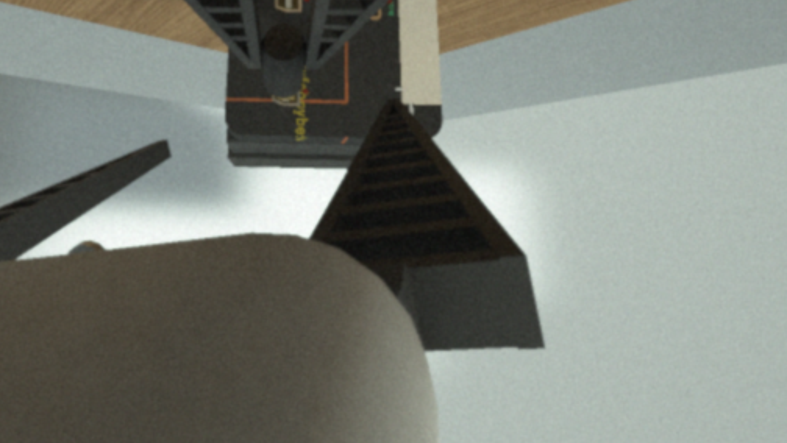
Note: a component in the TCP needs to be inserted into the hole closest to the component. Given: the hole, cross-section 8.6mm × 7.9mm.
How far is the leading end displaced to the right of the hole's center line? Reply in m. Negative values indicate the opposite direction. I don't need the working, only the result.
-0.001
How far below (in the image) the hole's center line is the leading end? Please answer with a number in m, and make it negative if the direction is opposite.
0.002
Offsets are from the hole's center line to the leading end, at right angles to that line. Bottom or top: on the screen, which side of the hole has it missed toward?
bottom
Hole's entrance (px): (286, 91)
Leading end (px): (283, 88)
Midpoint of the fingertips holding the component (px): (283, 58)
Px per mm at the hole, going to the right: 2.8
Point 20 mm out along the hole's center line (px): (286, 76)
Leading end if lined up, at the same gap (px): (286, 81)
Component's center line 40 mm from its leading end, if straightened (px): (284, 51)
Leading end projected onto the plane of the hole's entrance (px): (283, 97)
